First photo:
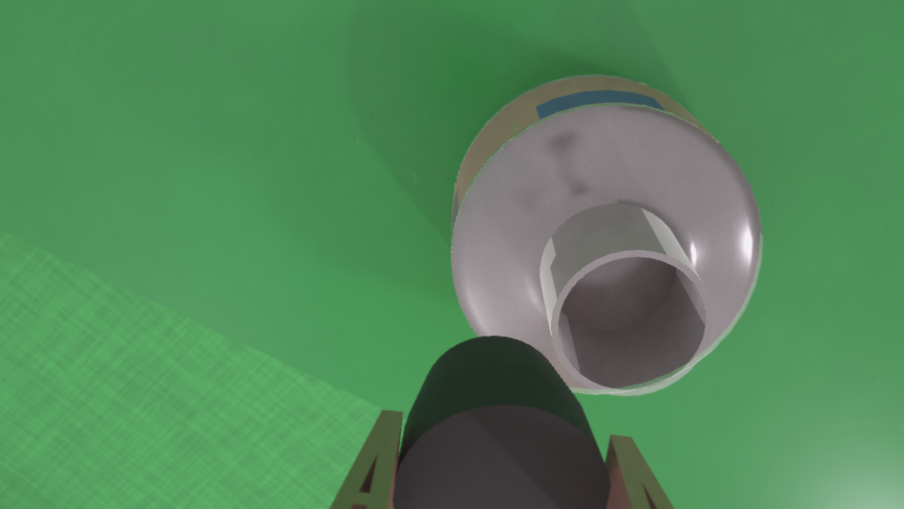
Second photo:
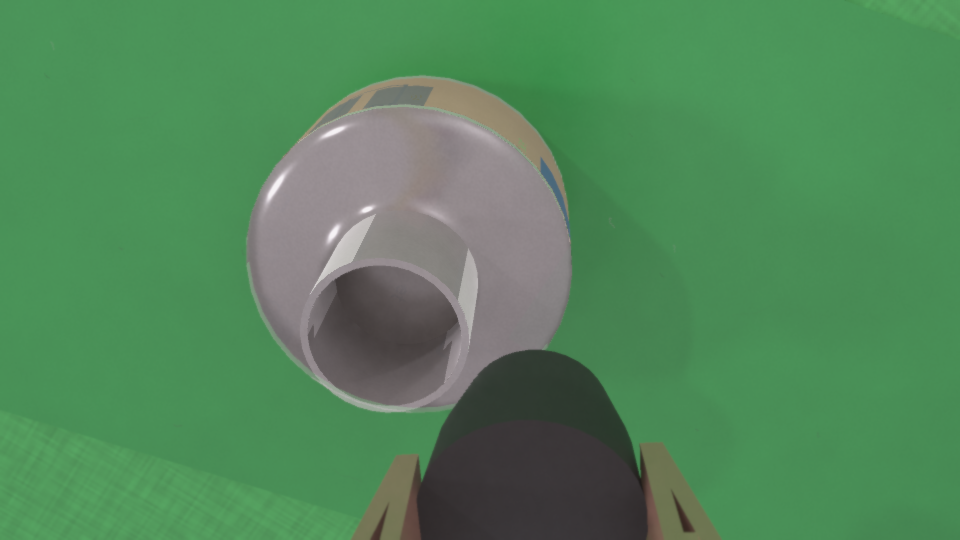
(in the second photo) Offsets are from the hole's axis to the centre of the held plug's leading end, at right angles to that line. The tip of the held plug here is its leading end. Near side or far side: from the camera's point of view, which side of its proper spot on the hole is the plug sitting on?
Near side
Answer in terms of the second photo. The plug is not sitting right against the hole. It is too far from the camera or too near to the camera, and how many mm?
Too near to the camera, by 9.0 mm.
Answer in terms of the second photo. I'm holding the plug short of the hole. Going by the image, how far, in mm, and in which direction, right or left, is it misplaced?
33.2 mm, right
